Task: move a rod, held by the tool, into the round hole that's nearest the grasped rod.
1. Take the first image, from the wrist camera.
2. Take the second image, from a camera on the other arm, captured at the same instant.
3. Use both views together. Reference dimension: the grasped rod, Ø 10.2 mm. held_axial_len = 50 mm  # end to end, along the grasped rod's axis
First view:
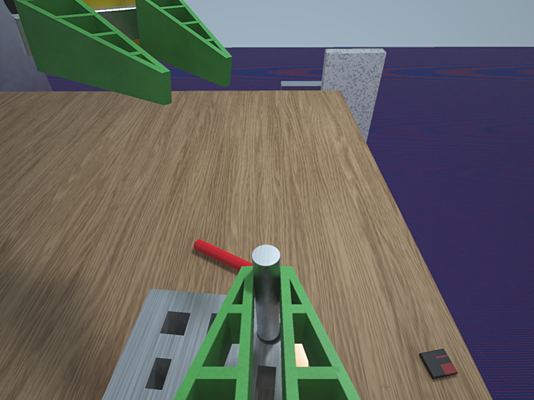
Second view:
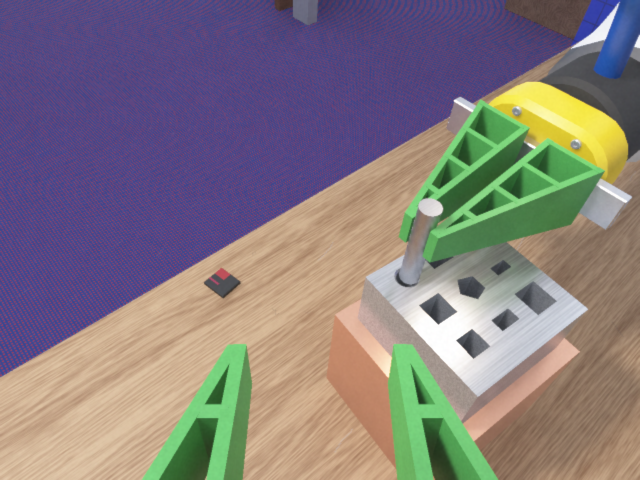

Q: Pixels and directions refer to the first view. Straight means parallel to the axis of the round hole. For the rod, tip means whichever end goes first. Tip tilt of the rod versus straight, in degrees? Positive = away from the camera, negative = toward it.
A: -1.9°
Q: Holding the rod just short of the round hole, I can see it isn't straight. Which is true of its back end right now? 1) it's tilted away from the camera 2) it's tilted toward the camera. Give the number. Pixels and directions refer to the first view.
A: 1
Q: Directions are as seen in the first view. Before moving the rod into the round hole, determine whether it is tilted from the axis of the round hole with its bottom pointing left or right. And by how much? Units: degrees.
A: Right, 1.2°
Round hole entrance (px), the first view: (270, 331)
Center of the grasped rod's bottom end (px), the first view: (268, 330)
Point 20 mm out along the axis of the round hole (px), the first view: (270, 307)
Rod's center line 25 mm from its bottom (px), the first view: (267, 297)
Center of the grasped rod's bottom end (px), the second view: (409, 275)
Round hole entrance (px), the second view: (406, 277)
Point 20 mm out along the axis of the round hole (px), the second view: (414, 251)
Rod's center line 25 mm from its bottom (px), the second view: (418, 244)
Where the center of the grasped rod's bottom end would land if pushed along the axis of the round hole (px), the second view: (408, 278)
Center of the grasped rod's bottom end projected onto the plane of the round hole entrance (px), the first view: (268, 332)
